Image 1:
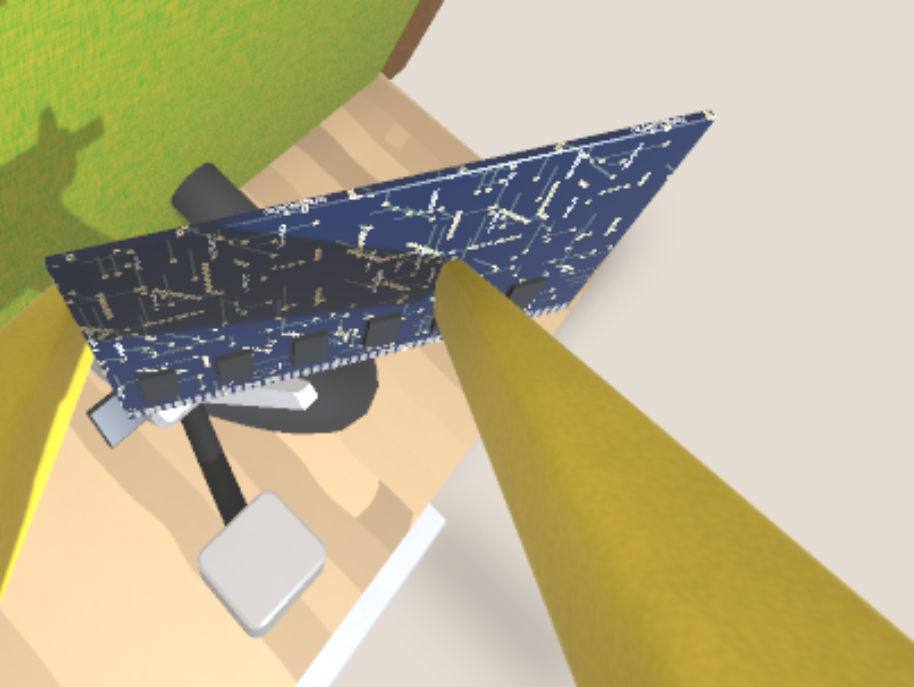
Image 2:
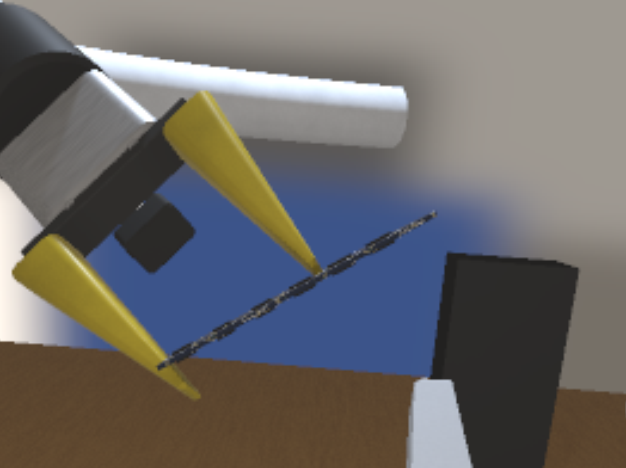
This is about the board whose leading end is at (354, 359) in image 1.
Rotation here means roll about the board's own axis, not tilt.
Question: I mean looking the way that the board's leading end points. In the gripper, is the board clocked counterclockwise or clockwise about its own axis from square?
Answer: counterclockwise
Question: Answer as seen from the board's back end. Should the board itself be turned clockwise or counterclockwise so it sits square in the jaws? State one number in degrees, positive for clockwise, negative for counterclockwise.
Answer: 15
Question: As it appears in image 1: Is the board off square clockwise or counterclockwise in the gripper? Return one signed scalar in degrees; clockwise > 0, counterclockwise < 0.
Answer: -15
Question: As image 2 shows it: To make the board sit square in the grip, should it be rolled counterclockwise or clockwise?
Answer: counterclockwise
